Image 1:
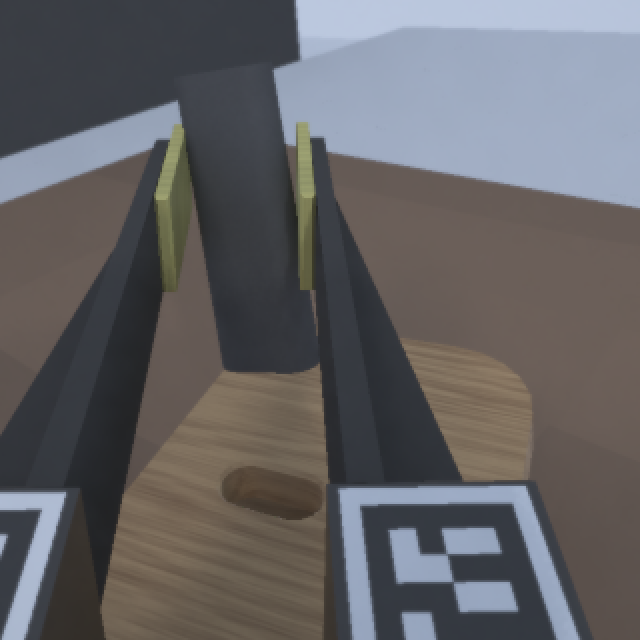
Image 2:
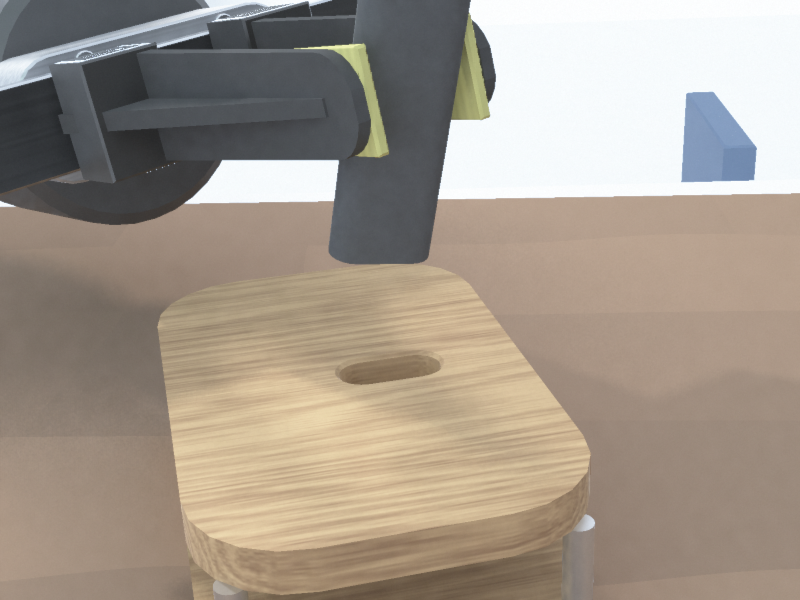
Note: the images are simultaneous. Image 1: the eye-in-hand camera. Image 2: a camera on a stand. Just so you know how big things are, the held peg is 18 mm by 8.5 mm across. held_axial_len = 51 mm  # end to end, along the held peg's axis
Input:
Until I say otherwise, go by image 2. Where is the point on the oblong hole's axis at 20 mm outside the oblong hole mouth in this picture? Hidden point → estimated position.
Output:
[384, 267]
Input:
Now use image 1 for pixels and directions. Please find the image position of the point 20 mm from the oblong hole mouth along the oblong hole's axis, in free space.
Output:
[260, 388]
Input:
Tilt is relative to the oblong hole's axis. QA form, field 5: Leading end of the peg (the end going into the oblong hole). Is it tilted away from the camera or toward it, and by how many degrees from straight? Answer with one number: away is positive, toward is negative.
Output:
-11.2°
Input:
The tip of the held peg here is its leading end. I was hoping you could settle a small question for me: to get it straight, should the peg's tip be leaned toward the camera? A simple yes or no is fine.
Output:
No
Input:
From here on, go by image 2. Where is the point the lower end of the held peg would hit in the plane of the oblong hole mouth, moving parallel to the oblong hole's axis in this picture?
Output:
[385, 373]
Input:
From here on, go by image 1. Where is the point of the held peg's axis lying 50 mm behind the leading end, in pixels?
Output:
[223, 75]
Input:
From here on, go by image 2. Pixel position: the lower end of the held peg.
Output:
[378, 252]
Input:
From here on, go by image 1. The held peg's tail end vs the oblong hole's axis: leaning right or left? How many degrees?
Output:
Left, 3.5 degrees
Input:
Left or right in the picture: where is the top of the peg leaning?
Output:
Left
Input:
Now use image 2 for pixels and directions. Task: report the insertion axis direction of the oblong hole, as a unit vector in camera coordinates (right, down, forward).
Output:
[0.04, 0.91, 0.41]
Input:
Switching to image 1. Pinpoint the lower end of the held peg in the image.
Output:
[271, 361]
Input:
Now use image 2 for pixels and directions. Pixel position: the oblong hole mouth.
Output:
[389, 366]
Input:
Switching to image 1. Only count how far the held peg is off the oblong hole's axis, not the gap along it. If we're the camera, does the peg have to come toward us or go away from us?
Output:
toward us
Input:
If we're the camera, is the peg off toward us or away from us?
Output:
away from us
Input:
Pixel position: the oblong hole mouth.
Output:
[270, 488]
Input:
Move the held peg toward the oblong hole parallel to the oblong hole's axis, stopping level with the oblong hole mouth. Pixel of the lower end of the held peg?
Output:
[283, 480]
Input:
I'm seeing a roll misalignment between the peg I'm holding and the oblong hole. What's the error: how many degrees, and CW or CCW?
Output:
1.7° CCW
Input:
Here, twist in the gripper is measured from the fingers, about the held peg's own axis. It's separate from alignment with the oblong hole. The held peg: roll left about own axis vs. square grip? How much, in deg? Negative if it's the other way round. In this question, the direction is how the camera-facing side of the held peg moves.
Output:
23.8
